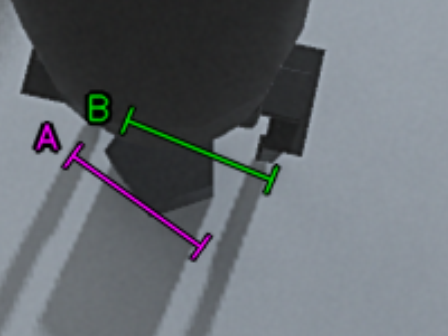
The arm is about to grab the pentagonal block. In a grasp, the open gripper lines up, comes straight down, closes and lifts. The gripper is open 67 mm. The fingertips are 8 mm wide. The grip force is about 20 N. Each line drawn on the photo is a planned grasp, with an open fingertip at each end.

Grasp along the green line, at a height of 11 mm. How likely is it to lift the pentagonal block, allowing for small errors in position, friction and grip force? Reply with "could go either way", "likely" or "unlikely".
likely
